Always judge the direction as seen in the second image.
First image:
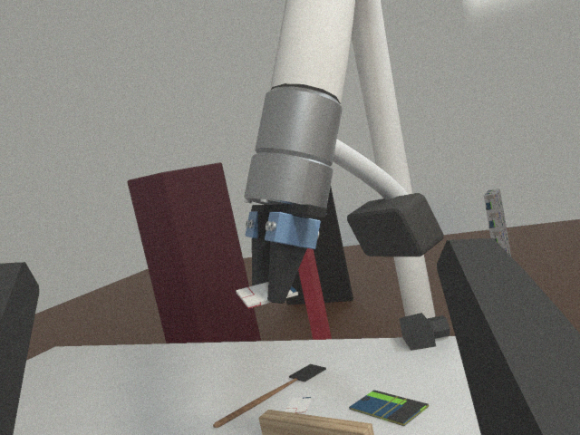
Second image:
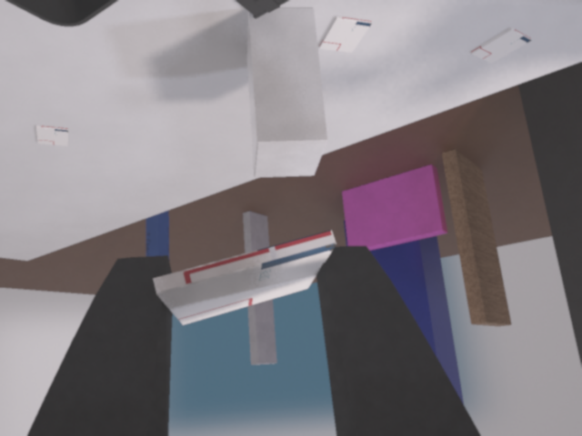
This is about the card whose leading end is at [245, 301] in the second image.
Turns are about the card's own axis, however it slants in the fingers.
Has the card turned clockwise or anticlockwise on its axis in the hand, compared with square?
anticlockwise
